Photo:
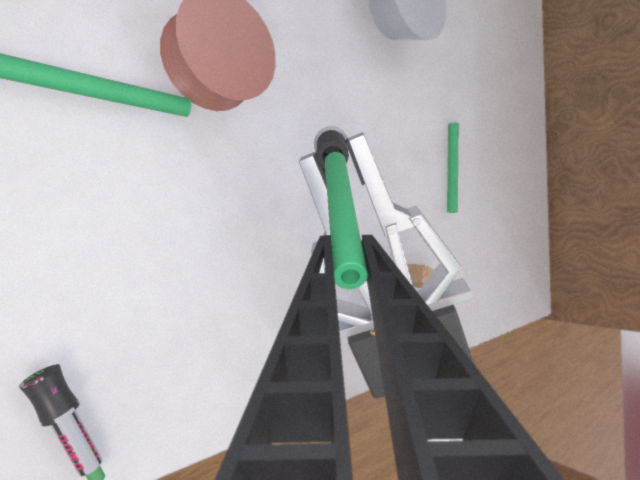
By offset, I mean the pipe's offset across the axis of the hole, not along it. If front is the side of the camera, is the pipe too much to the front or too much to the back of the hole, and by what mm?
Too much to the back, 1 mm.
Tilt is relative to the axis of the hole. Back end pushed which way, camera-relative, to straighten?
Toward the camera.
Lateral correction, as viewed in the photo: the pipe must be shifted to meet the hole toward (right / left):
Left
